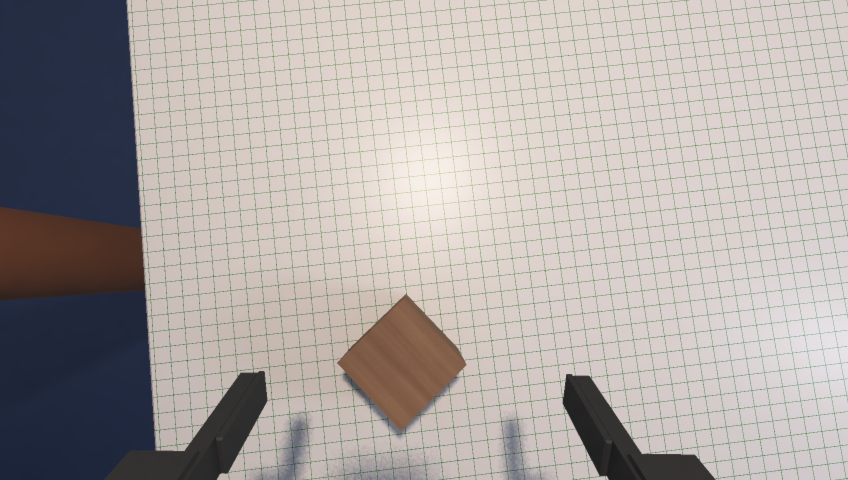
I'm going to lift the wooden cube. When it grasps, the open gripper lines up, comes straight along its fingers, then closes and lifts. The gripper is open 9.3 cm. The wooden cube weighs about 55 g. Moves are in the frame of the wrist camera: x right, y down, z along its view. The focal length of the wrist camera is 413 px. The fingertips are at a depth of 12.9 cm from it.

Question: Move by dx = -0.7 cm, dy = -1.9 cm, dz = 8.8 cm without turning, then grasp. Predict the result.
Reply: It slips out as the fingers close.

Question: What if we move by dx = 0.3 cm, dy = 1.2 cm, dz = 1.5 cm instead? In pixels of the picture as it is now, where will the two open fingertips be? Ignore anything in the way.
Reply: (291, 404) and (558, 406)

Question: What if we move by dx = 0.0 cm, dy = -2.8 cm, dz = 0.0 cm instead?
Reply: (266, 296) and (563, 299)

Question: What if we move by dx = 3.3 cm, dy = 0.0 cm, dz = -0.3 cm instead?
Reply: (371, 388) and (673, 391)

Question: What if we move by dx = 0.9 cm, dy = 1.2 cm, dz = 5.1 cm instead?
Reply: (332, 371) and (545, 373)

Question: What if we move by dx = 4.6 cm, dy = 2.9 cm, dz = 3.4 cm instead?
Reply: (417, 429) and (652, 431)

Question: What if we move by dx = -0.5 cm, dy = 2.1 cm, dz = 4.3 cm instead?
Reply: (293, 398) and (516, 400)

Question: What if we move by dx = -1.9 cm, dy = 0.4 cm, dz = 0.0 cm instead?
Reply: (206, 398) and (504, 401)
